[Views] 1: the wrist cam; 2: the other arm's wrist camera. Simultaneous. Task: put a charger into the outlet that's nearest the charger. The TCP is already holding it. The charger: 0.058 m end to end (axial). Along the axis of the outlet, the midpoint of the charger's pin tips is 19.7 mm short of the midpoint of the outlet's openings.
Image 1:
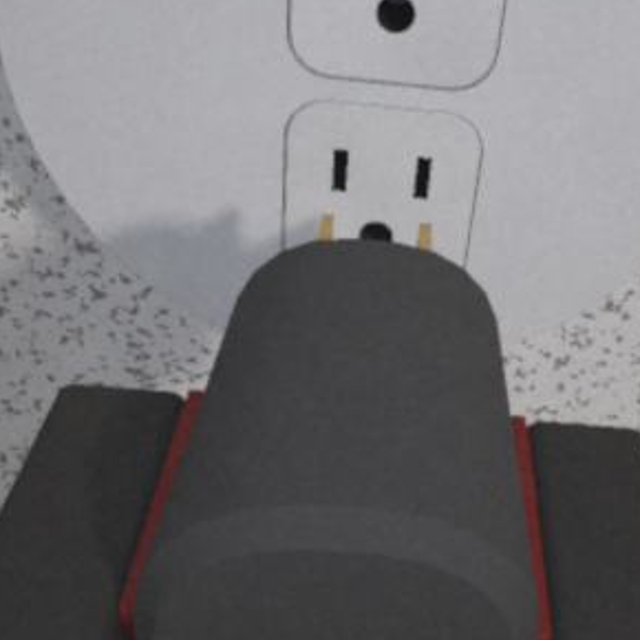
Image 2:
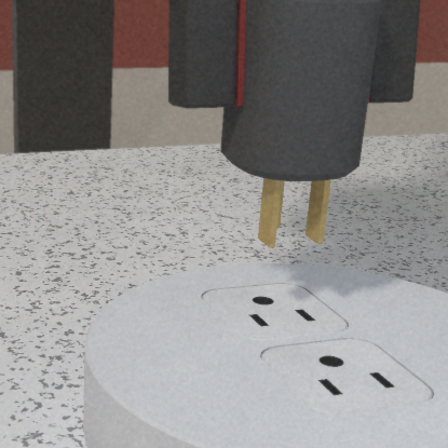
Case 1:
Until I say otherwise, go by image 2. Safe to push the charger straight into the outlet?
Yes. It's lined up and straight, so guide it straight in.
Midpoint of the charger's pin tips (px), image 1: [372, 270]
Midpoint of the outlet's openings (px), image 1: [378, 204]
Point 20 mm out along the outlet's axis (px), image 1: [372, 271]
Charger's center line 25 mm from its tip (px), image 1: [360, 391]
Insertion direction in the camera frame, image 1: [0.00, -0.49, 0.87]
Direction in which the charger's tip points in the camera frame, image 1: [0.00, -0.49, 0.87]
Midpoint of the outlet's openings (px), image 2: [273, 309]
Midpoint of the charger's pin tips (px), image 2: [280, 235]
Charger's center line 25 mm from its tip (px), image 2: [291, 133]
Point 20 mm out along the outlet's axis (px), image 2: [281, 234]
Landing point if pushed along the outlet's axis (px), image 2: [272, 309]
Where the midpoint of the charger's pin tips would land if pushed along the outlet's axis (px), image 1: [378, 204]
